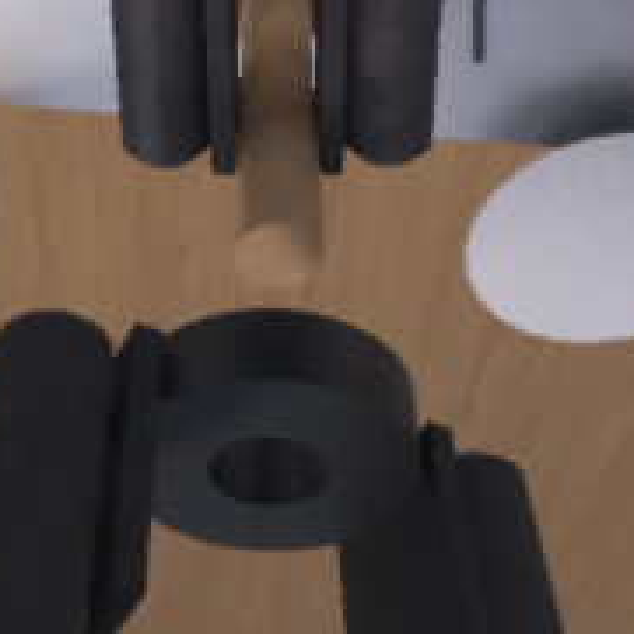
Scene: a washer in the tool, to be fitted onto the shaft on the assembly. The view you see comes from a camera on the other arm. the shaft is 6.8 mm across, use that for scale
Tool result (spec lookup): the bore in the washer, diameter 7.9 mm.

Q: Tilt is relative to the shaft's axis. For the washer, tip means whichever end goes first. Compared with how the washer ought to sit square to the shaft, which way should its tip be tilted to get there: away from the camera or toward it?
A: Away from the camera
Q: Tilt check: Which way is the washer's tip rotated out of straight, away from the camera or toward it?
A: The tip is rotated 4° toward the camera.
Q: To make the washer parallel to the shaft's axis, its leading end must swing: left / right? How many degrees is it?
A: 2° left
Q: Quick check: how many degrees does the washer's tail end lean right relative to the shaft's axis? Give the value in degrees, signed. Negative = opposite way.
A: -2
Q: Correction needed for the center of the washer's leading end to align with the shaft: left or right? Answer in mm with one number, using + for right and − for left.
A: 0.7
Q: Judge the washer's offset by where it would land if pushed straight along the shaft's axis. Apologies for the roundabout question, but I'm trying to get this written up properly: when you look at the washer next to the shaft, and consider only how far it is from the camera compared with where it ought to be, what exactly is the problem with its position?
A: It's too far from the camera
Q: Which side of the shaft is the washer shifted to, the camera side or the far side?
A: The far side, 1.4 mm.
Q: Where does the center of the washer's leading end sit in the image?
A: (271, 398)
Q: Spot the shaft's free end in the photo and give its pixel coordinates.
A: (279, 256)
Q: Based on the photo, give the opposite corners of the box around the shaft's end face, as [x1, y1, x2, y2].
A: [234, 223, 324, 288]
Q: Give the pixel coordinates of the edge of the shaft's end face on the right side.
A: (324, 256)
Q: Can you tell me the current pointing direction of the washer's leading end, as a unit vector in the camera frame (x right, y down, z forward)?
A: [0.01, -0.65, 0.76]
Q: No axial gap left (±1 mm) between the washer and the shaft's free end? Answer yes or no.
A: No
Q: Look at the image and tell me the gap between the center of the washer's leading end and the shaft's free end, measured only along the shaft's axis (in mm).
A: 12.3
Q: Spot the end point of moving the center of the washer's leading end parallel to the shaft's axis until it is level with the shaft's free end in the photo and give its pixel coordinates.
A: (270, 269)
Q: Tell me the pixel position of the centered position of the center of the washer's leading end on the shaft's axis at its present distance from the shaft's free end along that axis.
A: (281, 385)
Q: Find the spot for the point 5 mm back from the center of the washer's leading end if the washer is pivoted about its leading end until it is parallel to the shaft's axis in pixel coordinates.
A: (271, 460)
